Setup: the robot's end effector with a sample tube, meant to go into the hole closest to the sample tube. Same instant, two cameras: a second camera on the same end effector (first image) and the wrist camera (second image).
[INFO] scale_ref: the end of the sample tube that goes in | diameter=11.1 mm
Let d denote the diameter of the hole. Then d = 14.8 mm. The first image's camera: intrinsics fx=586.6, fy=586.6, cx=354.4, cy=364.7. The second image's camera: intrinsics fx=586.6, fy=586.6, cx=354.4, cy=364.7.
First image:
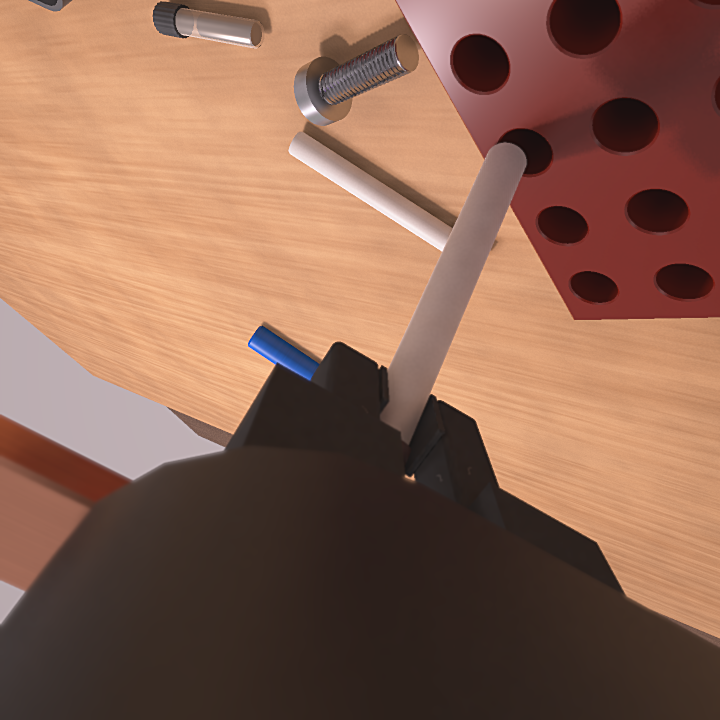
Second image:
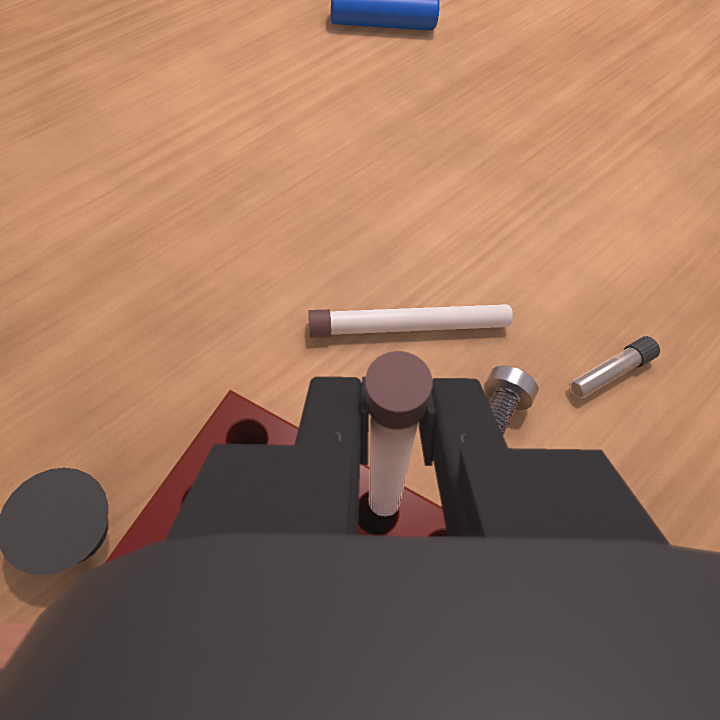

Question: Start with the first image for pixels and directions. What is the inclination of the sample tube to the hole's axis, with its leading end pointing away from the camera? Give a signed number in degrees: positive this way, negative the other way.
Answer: -1
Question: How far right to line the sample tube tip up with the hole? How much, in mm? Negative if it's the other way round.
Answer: +3.4
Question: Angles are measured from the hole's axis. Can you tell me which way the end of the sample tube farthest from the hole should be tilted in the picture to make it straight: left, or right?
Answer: Left
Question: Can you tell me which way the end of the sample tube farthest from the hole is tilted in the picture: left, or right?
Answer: Right
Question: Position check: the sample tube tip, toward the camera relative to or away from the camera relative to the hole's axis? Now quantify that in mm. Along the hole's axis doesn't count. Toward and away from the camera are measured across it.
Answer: Away, 3.3 mm
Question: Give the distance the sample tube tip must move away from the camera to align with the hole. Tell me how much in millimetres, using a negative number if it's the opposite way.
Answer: -3.3
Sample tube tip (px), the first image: (507, 157)
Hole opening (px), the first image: (524, 153)
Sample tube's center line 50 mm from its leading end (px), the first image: (444, 300)
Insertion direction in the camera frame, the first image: [0.48, -0.79, 0.39]
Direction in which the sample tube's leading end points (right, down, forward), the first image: [0.41, -0.83, 0.37]
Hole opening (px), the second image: (376, 512)
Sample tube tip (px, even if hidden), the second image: (384, 500)
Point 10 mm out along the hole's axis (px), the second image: (379, 505)
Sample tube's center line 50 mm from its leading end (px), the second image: (389, 456)
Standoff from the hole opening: 0.6 mm
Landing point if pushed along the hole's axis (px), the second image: (384, 501)
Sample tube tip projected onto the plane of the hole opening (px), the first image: (508, 155)
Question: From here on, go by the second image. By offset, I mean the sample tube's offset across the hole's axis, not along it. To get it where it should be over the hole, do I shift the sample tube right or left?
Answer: left
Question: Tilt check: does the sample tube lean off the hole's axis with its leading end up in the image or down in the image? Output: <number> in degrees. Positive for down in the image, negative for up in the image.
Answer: 0
